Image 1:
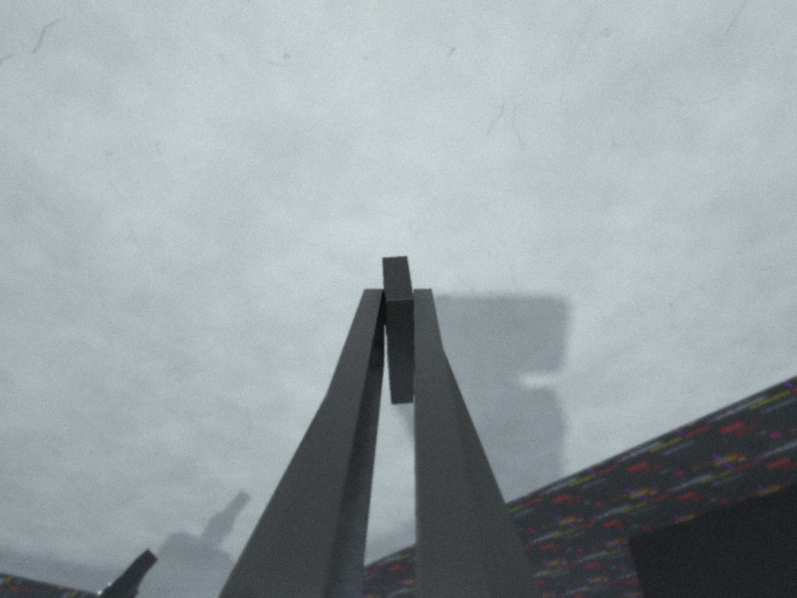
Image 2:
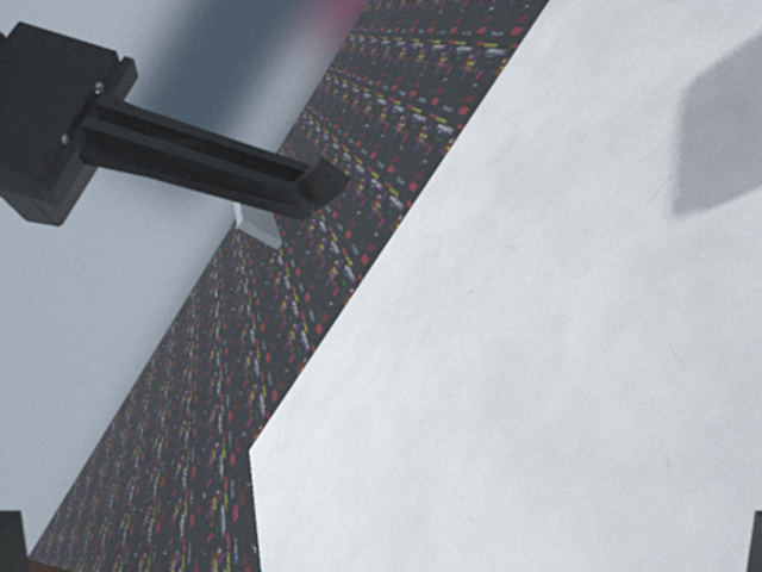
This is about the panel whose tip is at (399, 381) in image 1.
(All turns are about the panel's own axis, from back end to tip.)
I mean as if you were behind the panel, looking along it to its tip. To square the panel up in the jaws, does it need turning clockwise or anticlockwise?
Clockwise
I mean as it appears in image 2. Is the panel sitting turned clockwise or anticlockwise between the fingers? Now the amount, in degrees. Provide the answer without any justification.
5.9 deg clockwise
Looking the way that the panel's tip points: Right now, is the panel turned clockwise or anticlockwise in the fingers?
Anticlockwise
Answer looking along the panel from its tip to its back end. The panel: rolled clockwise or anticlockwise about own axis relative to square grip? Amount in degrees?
5.9 deg clockwise
